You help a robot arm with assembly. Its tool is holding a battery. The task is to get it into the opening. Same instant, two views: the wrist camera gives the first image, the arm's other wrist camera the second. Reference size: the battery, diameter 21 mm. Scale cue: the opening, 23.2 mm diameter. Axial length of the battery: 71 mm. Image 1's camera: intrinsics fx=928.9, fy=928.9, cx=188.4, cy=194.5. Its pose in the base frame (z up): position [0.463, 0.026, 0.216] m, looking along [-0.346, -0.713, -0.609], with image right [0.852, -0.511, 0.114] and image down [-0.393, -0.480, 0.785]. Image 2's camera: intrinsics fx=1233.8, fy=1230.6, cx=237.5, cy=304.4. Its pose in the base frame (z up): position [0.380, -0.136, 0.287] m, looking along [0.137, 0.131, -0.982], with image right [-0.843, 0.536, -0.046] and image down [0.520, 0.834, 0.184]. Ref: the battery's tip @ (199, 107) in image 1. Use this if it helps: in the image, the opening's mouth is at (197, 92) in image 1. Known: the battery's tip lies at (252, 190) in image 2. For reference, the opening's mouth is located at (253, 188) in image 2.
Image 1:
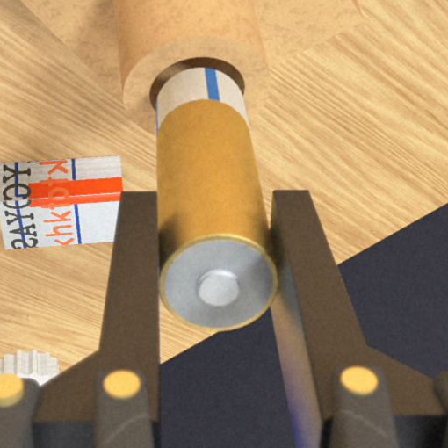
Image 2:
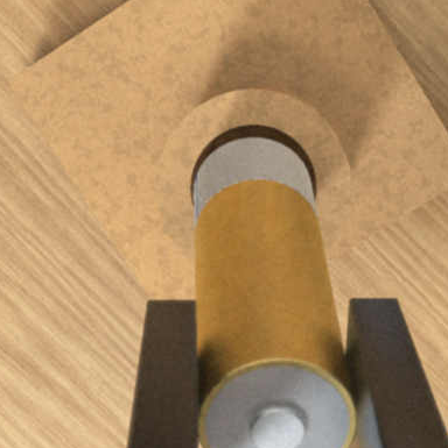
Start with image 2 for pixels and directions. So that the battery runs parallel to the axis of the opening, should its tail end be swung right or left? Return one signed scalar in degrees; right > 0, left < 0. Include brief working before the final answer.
Tip at (252, 190)
50 mm back along its center line: (268, 343)
If it were straight, that would be at (239, 224)
The difference has a component of 28.1 px right
At about 7.05 px/mm, that's 28.1 / 7.05 = 4.0 mm
Its tail end leans asin(4.0 / 50) = 5° that way, so its tip points left
So: -5

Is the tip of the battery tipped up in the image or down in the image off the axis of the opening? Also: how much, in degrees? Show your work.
Tip at (252, 190)
50 mm back along its center line: (268, 343)
If it were straight, that would be at (239, 224)
The difference has a component of 122.6 px down in the image
At about 6.94 px/mm, that's 122.6 / 6.94 = 17.7 mm
Its tail end leans asin(17.7 / 50) = 21° that way, so its tip points up in the image
So: 21° up

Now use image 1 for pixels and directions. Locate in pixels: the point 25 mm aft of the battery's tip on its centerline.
(205, 159)

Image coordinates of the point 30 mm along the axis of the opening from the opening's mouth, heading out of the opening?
(213, 189)

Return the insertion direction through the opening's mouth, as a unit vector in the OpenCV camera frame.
[-0.11, -0.78, 0.61]

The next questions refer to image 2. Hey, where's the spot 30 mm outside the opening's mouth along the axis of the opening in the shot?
(247, 205)

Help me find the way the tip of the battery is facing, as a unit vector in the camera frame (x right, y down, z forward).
[-0.04, -0.52, 0.85]

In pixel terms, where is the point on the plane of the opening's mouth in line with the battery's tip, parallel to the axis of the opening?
(253, 188)

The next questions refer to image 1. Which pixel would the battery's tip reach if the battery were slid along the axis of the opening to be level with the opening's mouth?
(197, 92)
